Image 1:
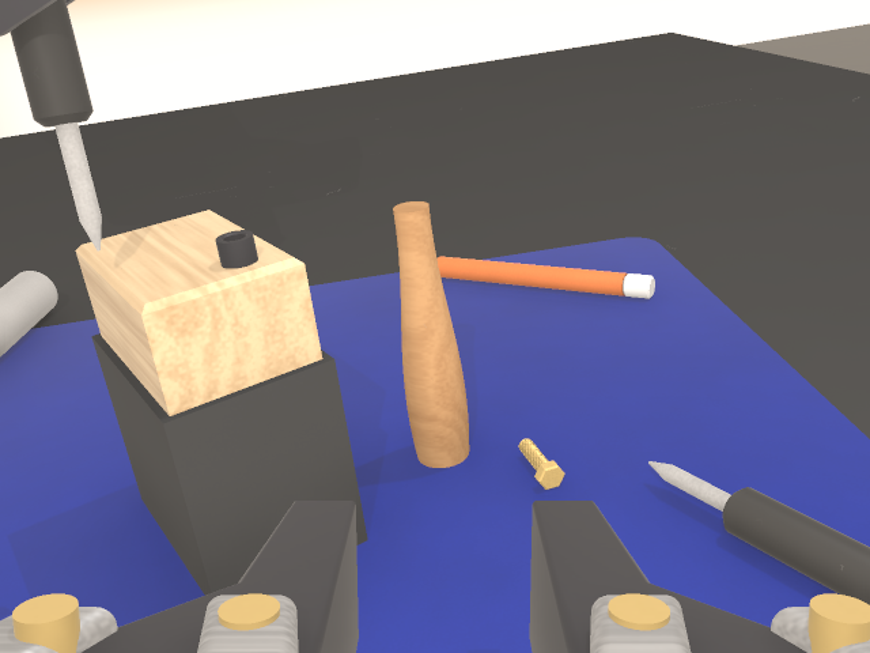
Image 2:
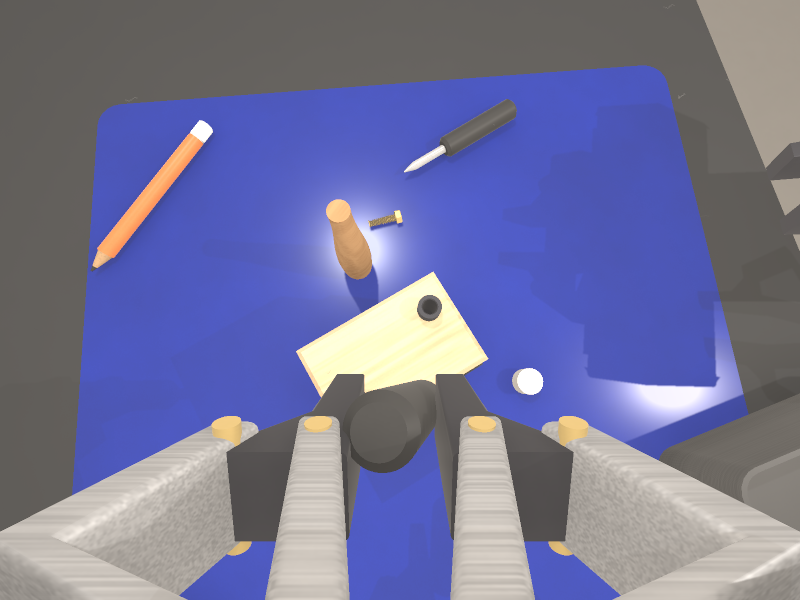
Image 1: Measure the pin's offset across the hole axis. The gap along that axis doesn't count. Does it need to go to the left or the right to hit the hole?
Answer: right
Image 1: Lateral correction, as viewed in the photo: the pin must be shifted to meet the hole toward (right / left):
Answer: Right
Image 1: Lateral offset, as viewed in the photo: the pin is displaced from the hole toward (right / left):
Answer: Left
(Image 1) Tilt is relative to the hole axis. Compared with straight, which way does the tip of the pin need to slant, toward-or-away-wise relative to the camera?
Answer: Away from the camera
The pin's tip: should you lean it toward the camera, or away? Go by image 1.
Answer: away
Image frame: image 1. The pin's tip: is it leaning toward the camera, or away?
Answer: toward
